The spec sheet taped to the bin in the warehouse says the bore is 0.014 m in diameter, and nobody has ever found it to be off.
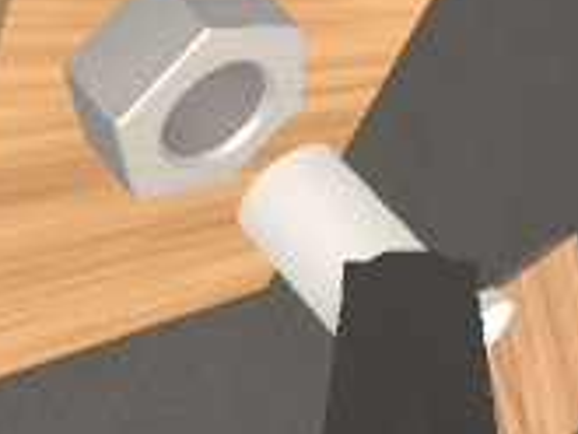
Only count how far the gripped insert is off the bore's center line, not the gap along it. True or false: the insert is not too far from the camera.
False

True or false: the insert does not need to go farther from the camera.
True
